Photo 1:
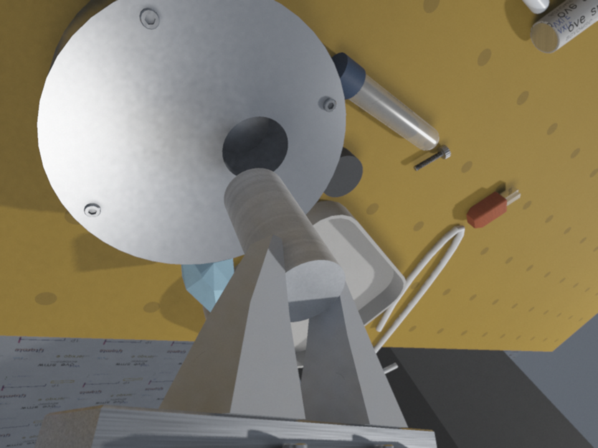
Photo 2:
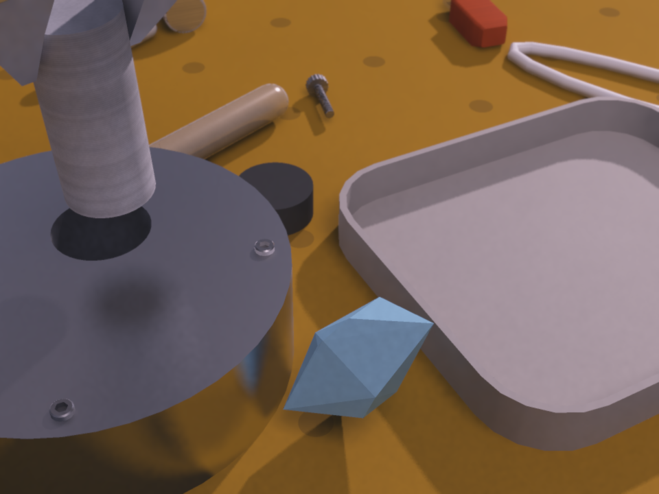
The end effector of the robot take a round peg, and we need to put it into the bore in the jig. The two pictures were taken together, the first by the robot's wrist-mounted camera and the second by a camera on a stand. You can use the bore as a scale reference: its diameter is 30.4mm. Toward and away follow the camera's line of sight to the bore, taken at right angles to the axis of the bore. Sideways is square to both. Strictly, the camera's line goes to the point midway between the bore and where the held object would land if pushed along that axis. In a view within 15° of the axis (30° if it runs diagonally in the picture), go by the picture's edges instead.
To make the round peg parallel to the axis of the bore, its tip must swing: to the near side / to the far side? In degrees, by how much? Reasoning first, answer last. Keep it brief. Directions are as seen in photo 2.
If it were straight, the round peg would be seen about 54° from end-on
It's seen about 53° from end-on
Its rear end leans 54 - 53 = 1° to the near side, so its tip points to the far side
Final answer: near side, 1°

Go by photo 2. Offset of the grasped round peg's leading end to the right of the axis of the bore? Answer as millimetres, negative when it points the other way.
4.6

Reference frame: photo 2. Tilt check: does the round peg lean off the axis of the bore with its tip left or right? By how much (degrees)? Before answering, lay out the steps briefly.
Tip at (110, 189)
50 mm back along its center line: (74, 29)
If it were straight, that would be at (81, 27)
The difference has a component of 7.1 px left
At about 4.15 px/mm, that's 7.1 / 4.15 = 1.7 mm
Its rear end leans asin(1.7 / 50) = 2° that way, so its tip points right
Final answer: right, 2°

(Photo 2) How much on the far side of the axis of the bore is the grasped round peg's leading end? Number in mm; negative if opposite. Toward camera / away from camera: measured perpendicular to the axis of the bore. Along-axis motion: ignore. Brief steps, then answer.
Photo 2: tip at (110, 189), bore at (101, 227)
Photo 1: tip at (254, 196), bore at (256, 149)
Let g be the gap along the axis, d the offset away from photo 2's camera, and s the offset to the right in photo 2
s ≈ 4.6 mm
In photo 2 it looks 10.3 mm out along the axis: 0.79 g + 0.62 d - 0.01 s = 10.3
In photo 1 it looks -11.2 mm across the axis (right is positive): 1.0 d - 0.05 s = -11.2
Solving: g = 21.7 mm, d = -11.0 mm
Final answer: -11.0

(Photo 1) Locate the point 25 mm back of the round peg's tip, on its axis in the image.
(274, 232)

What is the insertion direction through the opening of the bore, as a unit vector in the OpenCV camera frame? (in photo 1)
[-0.39, -0.59, 0.71]

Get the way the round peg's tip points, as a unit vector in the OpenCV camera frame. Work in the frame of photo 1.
[-0.37, -0.57, 0.73]

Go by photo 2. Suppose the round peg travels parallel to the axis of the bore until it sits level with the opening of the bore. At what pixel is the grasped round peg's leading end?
(120, 247)

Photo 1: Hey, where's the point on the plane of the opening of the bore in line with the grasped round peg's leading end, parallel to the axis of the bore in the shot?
(240, 170)

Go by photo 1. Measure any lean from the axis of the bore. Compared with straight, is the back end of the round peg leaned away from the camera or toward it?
Toward the camera

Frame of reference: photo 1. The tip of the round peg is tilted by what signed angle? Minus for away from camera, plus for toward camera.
-2°
